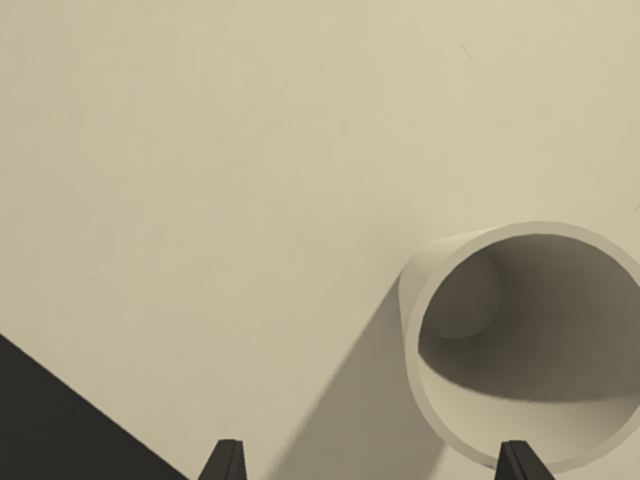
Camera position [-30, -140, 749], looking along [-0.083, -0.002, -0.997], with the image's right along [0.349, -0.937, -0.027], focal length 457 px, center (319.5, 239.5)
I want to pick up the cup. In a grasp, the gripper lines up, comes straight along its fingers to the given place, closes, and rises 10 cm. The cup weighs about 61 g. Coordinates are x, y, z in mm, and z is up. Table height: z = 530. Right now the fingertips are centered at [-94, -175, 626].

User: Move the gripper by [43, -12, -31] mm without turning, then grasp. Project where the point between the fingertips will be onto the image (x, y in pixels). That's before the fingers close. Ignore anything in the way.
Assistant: [440, 311]

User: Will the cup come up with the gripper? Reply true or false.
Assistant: true

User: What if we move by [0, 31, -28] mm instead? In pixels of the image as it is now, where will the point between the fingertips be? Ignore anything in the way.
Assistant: [277, 384]
